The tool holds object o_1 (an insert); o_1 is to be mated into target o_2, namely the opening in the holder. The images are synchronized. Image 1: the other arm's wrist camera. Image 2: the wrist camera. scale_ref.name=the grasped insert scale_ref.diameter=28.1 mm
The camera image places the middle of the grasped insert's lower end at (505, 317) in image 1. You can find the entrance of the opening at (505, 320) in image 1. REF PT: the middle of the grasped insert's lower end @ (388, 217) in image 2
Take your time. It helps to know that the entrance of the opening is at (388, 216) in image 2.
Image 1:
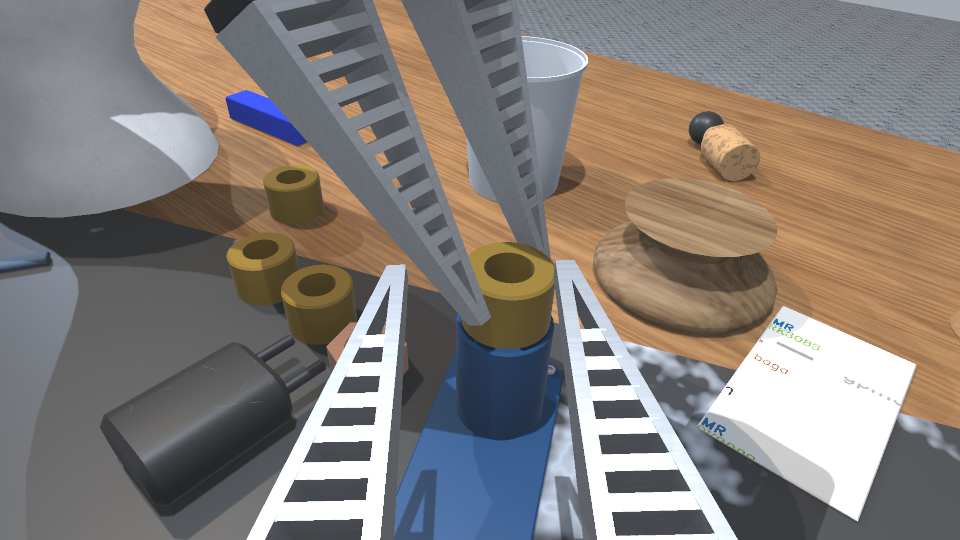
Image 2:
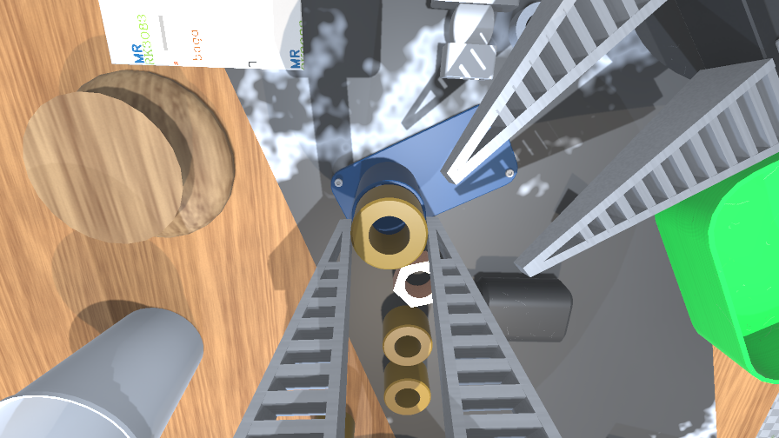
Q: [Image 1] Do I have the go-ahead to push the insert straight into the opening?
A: Yes. It's lined up and straight, so push it straight in.
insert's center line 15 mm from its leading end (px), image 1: (508, 280)
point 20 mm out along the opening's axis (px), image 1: (509, 270)
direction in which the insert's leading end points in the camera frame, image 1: [-0.03, 0.80, 0.61]
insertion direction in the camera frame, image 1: [-0.03, 0.79, 0.61]
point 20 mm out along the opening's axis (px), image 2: (389, 234)
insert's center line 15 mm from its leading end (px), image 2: (389, 230)
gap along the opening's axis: 1.3 mm
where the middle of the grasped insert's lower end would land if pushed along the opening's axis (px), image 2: (388, 216)
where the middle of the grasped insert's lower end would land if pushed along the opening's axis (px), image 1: (505, 320)
